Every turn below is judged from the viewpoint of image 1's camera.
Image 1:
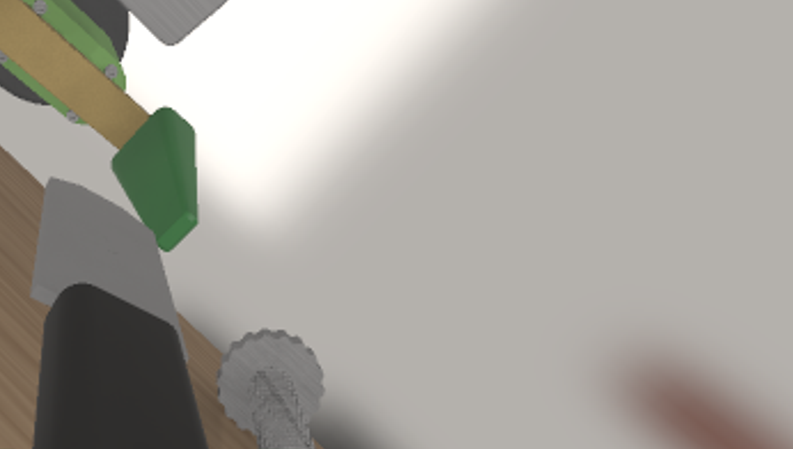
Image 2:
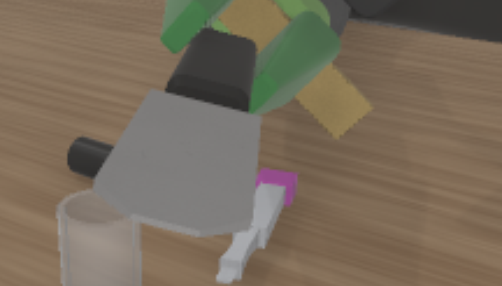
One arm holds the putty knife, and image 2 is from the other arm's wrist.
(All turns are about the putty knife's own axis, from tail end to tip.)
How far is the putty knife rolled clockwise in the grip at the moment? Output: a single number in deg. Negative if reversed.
+30
